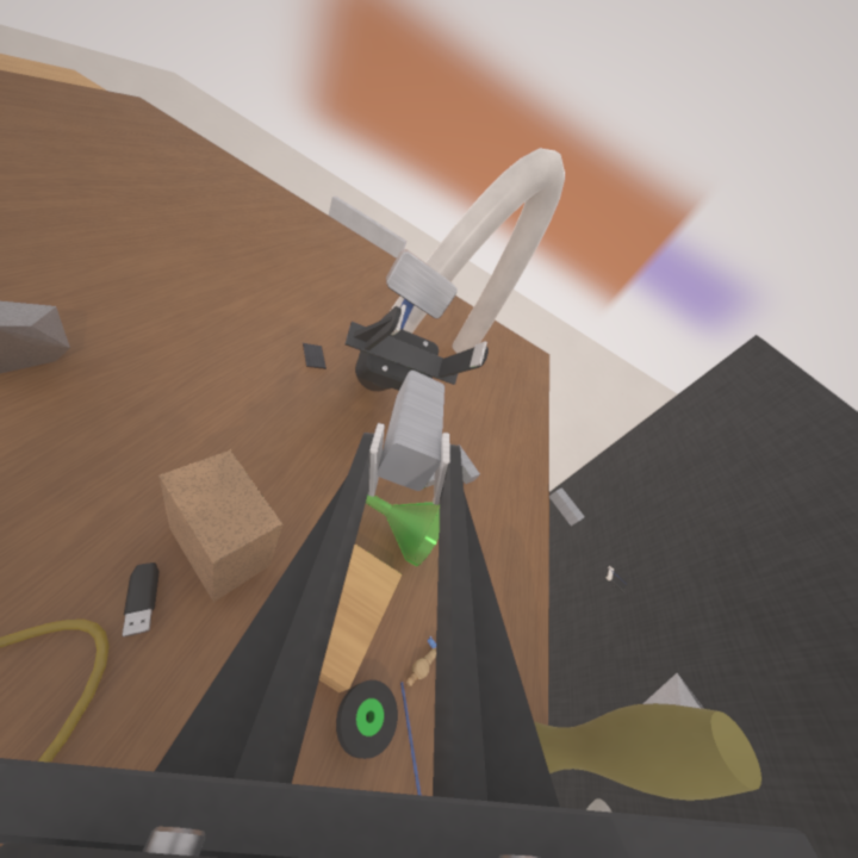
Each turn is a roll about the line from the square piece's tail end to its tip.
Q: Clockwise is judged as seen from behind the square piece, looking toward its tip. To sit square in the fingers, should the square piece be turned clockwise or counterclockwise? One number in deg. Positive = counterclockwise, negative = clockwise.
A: 18

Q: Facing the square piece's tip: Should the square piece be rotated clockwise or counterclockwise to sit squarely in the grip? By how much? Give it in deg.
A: 18 deg clockwise

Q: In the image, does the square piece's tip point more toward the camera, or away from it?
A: away

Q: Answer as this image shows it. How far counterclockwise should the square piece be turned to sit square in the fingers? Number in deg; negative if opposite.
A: 18
